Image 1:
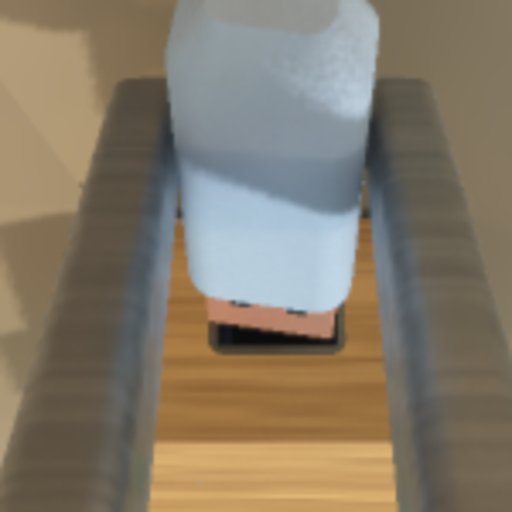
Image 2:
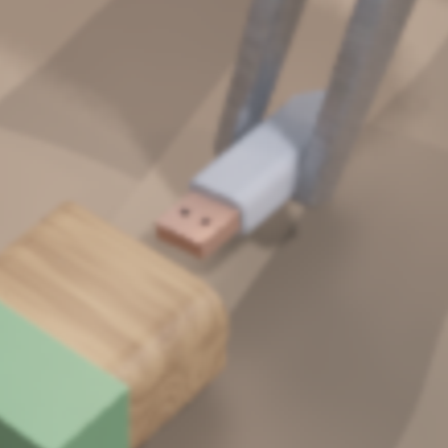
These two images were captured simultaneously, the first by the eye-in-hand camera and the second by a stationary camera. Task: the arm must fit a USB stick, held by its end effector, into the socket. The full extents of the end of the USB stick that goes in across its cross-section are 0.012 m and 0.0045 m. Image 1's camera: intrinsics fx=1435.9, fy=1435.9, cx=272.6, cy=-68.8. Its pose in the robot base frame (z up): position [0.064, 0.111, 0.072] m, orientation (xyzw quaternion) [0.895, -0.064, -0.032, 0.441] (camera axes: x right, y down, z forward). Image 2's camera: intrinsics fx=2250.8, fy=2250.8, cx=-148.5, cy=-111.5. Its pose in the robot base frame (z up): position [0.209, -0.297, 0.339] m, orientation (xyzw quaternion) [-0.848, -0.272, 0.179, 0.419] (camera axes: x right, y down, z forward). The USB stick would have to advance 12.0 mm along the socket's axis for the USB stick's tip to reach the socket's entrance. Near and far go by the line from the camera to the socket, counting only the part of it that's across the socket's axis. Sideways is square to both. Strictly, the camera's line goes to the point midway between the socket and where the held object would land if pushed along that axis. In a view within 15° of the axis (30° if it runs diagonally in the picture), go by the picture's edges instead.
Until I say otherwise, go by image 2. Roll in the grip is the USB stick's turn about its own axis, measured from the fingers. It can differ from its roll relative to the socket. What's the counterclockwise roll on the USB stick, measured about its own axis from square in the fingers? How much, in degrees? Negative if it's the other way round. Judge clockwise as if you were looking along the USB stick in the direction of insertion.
-9
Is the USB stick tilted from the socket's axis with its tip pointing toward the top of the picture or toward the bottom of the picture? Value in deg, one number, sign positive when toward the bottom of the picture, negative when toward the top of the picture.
0
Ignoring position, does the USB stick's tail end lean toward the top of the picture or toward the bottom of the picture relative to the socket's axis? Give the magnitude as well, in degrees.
0°
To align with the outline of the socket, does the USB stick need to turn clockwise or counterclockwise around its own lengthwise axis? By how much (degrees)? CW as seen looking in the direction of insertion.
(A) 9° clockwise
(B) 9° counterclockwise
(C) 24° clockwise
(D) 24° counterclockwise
B
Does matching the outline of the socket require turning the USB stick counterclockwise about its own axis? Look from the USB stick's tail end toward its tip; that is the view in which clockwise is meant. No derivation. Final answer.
yes
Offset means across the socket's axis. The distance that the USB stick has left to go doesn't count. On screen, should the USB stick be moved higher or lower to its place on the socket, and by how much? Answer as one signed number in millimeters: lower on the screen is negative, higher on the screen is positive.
-2.2 mm
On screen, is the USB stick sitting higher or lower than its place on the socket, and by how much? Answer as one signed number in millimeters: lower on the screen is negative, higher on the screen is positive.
+2.2 mm
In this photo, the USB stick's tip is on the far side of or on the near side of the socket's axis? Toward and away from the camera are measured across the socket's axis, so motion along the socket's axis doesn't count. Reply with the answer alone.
near side
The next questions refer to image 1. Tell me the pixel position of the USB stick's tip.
(273, 308)
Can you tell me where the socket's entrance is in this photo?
(277, 323)
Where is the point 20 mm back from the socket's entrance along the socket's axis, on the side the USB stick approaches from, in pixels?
(277, 239)
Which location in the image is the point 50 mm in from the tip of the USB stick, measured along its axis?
(273, 17)
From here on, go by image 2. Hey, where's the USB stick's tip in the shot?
(178, 241)
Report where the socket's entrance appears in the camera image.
(140, 287)
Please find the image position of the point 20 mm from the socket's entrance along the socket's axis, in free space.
(205, 233)
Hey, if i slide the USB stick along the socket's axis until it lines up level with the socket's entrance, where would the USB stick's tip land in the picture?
(138, 274)
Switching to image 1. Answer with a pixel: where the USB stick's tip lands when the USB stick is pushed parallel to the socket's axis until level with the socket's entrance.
(273, 355)
